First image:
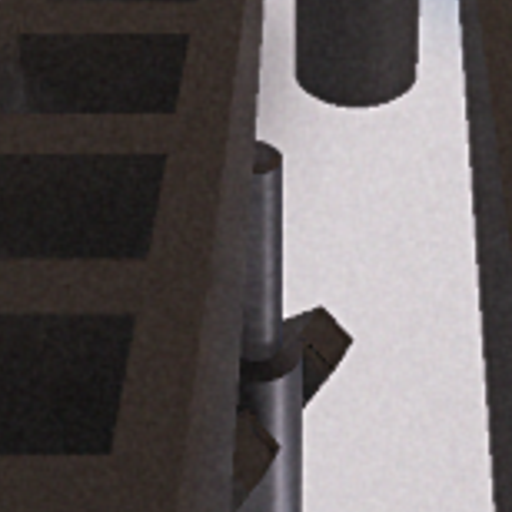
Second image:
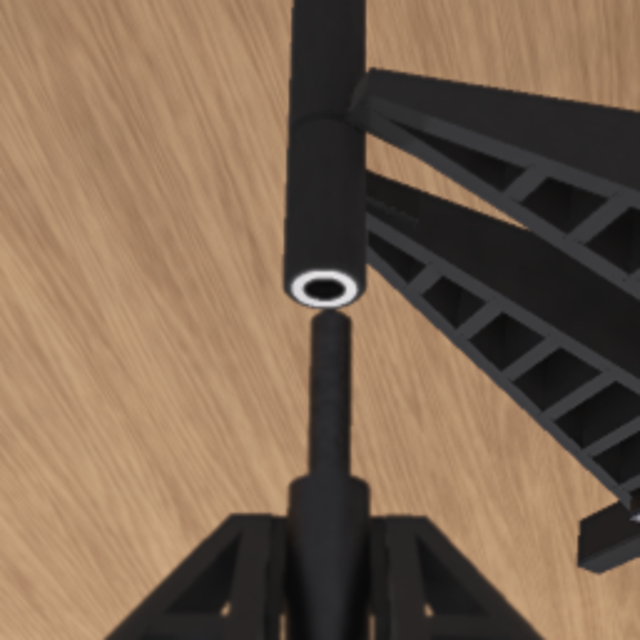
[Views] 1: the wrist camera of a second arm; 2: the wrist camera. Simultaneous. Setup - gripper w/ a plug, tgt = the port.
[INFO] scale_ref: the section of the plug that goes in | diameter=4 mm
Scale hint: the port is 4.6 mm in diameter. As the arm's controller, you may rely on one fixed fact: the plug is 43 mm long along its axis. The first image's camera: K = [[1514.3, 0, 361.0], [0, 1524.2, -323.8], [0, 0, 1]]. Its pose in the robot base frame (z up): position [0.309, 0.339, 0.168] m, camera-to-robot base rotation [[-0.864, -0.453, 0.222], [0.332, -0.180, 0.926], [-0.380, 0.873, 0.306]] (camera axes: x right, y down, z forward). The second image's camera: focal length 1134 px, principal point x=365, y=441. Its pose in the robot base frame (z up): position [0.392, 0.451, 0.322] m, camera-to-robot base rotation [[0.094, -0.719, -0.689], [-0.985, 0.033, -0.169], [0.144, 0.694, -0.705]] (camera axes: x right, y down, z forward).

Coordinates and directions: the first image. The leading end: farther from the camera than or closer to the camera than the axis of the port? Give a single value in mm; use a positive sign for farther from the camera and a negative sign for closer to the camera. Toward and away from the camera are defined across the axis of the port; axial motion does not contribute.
3
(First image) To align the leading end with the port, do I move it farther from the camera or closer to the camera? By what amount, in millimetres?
3 mm closer
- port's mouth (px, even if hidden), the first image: x=355, y=76
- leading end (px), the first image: x=256, y=151
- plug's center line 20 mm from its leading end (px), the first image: x=256, y=369
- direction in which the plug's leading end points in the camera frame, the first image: [0.02, -0.95, -0.30]
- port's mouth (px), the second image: x=324, y=288
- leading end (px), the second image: x=331, y=316
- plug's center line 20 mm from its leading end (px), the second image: x=328, y=509
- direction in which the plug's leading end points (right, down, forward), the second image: [0.00, -0.90, 0.43]
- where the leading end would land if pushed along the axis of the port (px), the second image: x=332, y=245
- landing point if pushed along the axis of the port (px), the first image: x=256, y=54
